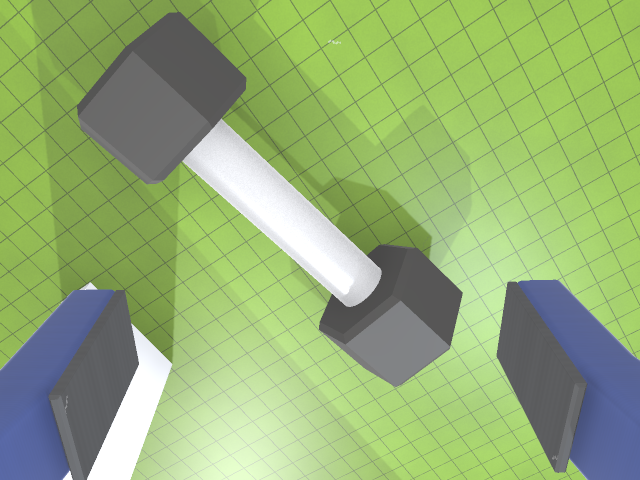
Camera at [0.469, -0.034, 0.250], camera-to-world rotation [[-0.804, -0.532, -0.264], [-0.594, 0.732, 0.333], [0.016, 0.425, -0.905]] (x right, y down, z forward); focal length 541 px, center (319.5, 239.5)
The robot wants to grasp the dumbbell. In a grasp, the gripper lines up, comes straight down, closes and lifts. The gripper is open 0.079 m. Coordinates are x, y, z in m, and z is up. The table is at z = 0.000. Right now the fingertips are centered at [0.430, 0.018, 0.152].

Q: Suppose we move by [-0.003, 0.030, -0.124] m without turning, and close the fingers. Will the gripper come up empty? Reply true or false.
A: true

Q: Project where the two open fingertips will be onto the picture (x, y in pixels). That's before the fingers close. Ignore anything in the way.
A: [190, 217] and [368, 213]
